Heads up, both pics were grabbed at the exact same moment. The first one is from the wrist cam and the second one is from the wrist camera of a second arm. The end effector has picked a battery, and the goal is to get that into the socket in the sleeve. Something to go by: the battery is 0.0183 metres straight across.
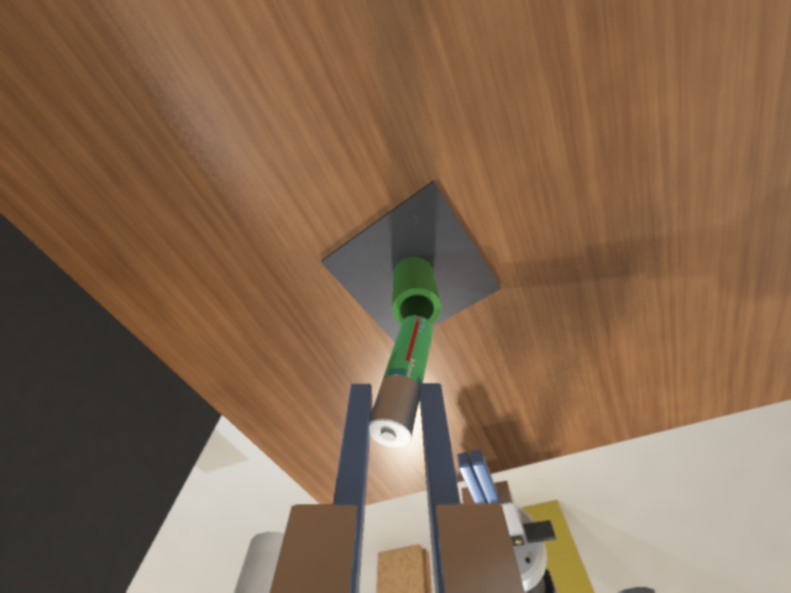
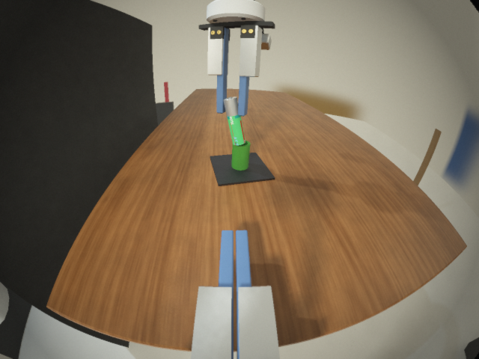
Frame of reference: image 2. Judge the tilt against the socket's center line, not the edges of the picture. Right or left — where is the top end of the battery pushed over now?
It is pushed over to the left.
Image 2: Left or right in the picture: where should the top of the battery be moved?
Right
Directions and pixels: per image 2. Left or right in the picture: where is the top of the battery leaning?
Left
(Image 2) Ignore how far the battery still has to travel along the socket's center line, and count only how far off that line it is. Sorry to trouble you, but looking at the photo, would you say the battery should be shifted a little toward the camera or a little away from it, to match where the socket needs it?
away
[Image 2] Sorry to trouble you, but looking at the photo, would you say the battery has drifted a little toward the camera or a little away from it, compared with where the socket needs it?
toward
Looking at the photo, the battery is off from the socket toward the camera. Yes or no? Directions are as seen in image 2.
Yes
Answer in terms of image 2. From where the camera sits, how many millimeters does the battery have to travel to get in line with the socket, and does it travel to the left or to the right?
3.0 mm, to the right
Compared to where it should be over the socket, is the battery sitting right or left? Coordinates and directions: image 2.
left
